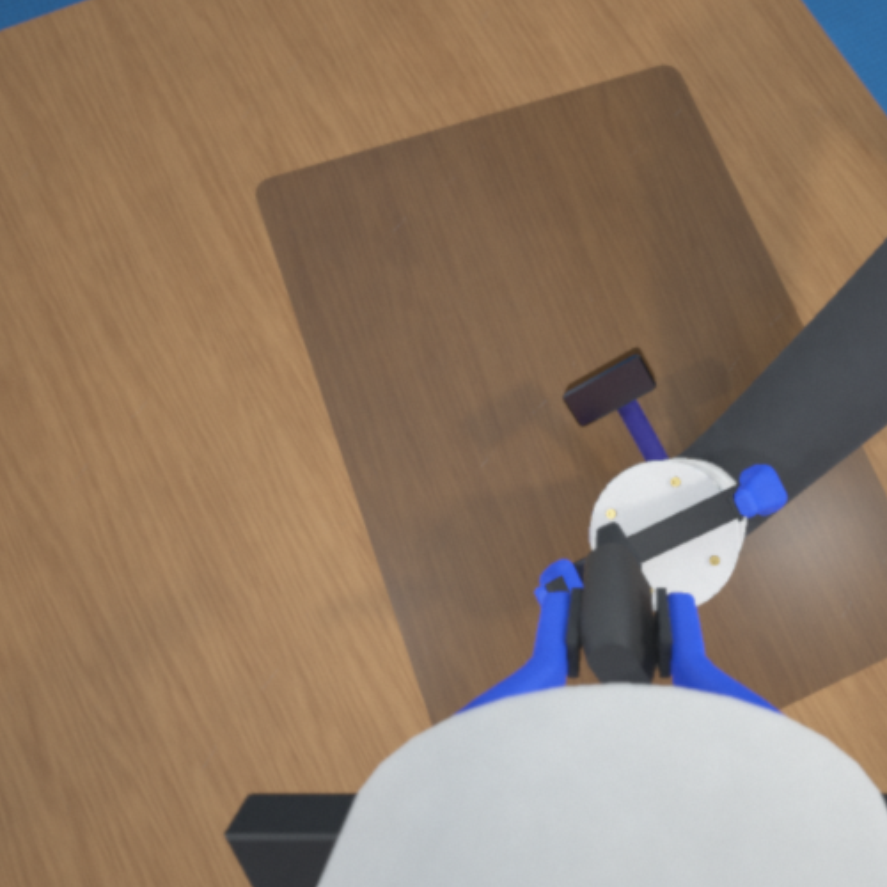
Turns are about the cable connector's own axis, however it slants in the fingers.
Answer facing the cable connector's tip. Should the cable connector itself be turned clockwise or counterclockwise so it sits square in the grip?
counterclockwise
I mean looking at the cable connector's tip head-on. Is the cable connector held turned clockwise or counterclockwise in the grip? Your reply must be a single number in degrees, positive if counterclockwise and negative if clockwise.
-27
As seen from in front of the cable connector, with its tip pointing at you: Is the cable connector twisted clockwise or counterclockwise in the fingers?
clockwise
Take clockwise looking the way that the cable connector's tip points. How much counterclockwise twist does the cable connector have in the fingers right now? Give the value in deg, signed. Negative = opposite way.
27
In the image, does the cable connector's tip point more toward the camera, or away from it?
away
